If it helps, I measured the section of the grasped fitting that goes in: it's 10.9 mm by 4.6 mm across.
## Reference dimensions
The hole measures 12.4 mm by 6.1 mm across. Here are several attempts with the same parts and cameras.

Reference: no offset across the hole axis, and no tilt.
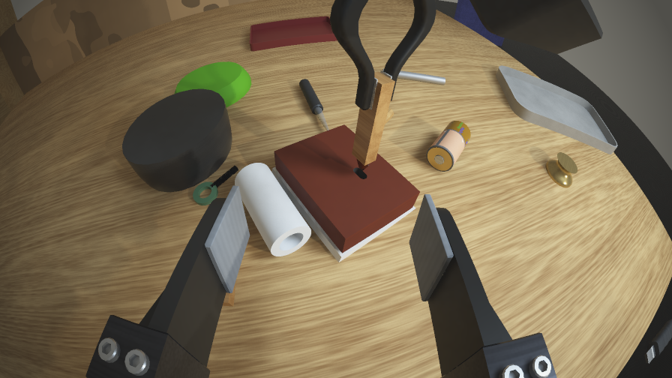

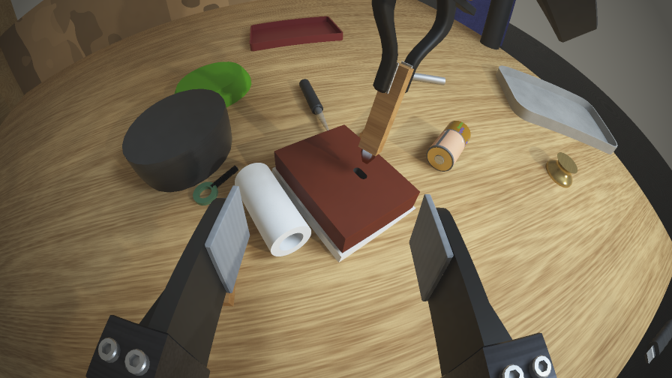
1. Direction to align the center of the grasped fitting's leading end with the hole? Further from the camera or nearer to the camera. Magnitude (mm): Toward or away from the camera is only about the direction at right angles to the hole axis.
Further, 0.4 mm
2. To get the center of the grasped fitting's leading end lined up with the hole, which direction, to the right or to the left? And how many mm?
Left, 1.6 mm
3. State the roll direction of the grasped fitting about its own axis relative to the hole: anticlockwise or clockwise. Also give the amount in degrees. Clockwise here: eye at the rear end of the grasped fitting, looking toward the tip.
Anticlockwise, 18.0°
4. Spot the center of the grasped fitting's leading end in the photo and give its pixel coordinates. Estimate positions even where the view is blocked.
(364, 162)
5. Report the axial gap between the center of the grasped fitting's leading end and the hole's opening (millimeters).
11.8 mm

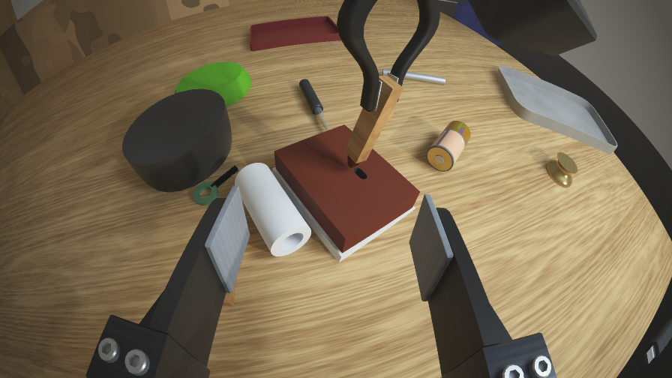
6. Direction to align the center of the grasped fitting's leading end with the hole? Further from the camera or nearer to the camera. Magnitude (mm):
Nearer, 2.3 mm
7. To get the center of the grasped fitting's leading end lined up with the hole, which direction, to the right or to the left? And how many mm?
Right, 8.2 mm
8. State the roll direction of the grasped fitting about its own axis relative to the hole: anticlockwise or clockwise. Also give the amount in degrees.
0.0°
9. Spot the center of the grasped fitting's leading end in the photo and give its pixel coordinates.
(350, 166)
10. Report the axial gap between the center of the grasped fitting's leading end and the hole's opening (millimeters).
3.0 mm
